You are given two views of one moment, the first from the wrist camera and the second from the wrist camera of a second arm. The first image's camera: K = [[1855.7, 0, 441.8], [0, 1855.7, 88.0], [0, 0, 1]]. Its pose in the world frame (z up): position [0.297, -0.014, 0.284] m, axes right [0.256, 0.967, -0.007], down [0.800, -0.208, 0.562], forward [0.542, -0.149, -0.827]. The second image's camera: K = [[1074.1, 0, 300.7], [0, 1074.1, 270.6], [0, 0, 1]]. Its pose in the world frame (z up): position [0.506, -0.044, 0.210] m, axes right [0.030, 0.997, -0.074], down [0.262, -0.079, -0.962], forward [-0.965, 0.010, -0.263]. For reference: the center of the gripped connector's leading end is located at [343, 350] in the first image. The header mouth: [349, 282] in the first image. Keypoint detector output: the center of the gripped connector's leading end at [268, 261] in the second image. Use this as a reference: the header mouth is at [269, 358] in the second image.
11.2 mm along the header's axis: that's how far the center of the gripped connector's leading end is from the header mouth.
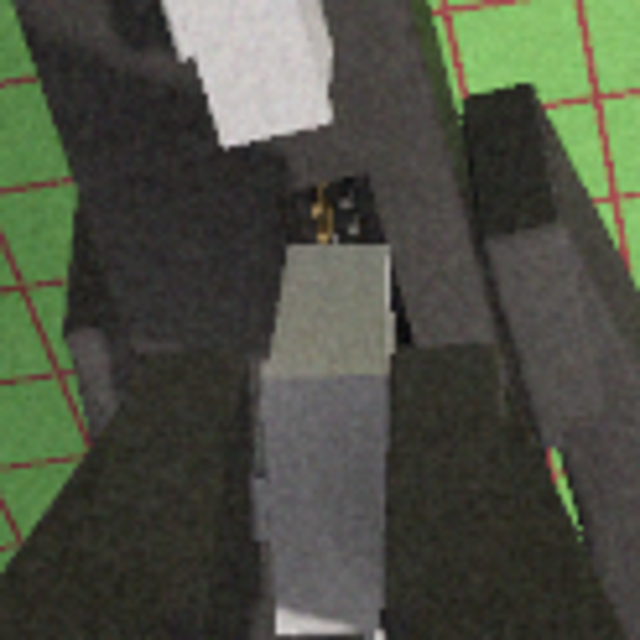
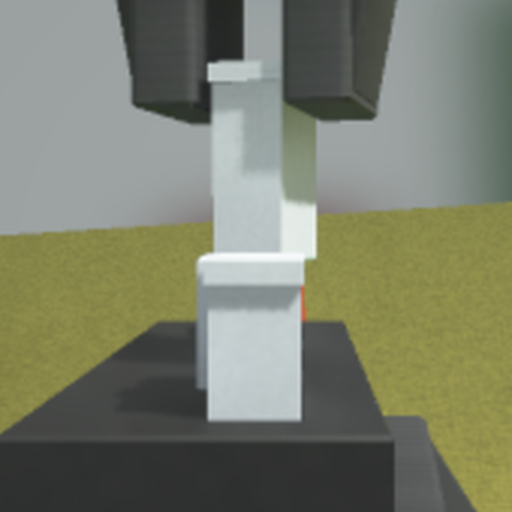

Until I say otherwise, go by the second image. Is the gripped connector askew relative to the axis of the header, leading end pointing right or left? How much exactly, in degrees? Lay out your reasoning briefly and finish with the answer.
Leading end at [268, 261]
20 mm back along its center line: [267, 86]
If it were straight, that would be at [267, 86]
The difference has a component of 0.2 px left
At about 8.78 px/mm, that's 0.2 / 8.78 = 0.0 mm
Its back end leans asin(0.0 / 20) = 0° that way
So: 0 degrees

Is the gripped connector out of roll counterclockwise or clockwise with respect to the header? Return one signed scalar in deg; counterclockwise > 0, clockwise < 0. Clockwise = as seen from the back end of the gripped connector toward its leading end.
-13

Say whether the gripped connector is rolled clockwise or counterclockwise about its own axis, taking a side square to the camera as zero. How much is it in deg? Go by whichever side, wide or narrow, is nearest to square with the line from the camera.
14 degrees clockwise

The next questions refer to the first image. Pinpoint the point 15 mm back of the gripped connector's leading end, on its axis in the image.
[334, 456]

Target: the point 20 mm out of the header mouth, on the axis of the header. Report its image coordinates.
[340, 410]

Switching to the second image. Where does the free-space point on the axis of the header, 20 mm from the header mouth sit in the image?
[268, 184]

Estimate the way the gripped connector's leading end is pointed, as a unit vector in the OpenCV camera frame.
[0.00, 1.00, 0.04]

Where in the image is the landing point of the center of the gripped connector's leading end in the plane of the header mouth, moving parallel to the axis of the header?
[268, 358]

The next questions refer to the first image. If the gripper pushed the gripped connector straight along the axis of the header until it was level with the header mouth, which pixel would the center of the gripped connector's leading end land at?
[348, 282]
